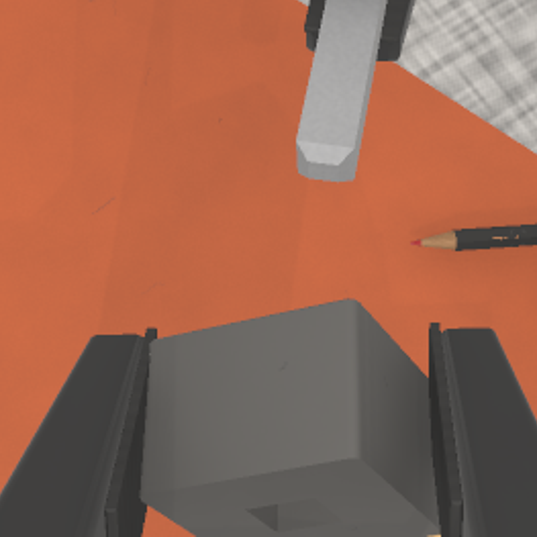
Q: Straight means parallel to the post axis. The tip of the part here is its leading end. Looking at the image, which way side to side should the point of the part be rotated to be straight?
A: Right
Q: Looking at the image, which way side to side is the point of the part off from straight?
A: Left
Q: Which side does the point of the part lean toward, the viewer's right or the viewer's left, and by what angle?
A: The viewer's left, 10°
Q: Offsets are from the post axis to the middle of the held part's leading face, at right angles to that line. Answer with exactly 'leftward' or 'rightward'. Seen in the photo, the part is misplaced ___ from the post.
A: rightward
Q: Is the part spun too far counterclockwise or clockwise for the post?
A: Counterclockwise
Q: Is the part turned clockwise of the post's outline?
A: No.
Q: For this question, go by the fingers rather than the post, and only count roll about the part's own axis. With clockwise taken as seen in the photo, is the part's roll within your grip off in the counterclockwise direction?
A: Yes
